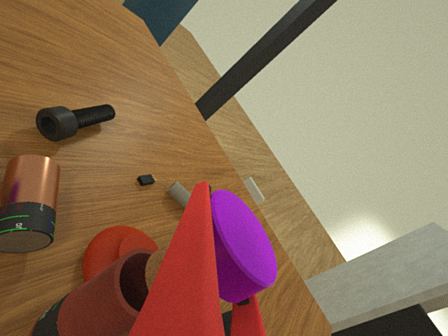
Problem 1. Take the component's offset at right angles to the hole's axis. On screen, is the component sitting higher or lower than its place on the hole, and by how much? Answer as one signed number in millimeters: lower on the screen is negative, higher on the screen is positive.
-5.3 mm
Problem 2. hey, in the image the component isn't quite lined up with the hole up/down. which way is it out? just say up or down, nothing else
down
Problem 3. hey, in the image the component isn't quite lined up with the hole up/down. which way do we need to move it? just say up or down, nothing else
up
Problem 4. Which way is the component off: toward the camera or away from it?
Toward the camera, 6.2 mm.
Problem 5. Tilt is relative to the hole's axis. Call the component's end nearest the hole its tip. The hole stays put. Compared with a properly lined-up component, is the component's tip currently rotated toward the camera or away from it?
The tip is rotated 5° toward the camera.
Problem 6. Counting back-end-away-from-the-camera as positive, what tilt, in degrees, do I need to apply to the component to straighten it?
-5 degrees
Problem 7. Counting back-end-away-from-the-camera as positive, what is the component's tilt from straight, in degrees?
5 degrees
